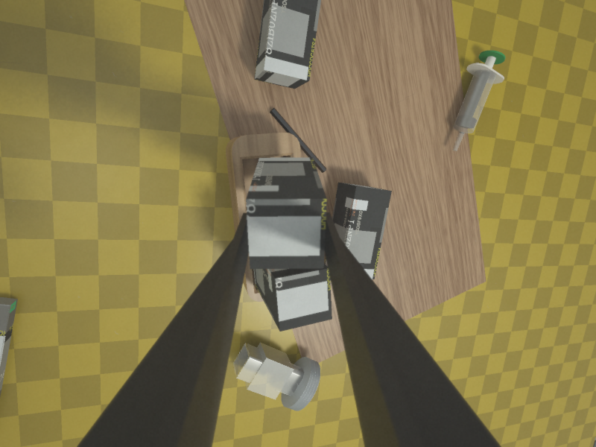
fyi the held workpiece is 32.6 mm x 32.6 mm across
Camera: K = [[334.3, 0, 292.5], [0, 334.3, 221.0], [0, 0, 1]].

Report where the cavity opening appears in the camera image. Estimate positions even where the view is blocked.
(269, 182)
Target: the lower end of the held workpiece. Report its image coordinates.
(286, 183)
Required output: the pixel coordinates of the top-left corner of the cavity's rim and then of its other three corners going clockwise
(242, 159), (291, 155), (294, 203), (247, 209)
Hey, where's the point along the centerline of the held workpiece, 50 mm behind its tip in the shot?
(286, 213)
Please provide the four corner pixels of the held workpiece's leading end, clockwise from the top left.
(259, 157), (312, 157), (311, 207), (261, 207)
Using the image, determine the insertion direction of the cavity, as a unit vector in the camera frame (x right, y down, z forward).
[-0.31, -0.20, 0.93]
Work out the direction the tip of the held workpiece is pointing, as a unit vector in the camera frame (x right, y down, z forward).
[-0.02, -0.40, 0.92]
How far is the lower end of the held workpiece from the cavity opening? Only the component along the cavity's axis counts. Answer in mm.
Can't tell exactly from nearly end-on: probably 21 to 45 mm. A look from the side would help.
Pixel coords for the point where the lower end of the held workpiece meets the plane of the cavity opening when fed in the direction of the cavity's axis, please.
(275, 179)
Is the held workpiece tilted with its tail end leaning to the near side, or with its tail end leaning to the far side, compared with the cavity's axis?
Near side
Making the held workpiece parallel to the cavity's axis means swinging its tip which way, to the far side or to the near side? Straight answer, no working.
Near side
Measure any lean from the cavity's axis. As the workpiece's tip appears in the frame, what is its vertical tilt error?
Tip tilted up
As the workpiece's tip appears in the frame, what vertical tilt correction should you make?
Tip tilted down
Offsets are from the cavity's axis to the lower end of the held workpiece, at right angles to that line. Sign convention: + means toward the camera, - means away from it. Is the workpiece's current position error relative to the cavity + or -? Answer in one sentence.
The error is -.
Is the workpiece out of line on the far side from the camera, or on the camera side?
On the far side from the camera, 3 mm.
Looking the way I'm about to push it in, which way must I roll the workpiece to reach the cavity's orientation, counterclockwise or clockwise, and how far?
Counterclockwise, 2°.
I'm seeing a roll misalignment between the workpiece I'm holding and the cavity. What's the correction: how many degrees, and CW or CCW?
2° CCW
